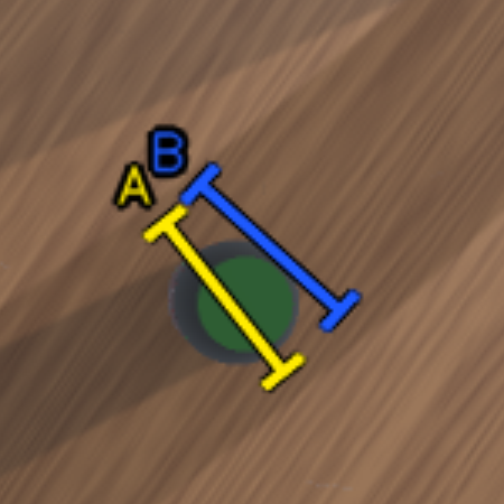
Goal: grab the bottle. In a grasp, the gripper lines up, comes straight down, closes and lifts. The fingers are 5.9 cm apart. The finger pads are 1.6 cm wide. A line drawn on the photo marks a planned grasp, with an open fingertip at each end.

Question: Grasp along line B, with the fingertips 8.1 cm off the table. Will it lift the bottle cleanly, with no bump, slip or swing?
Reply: No
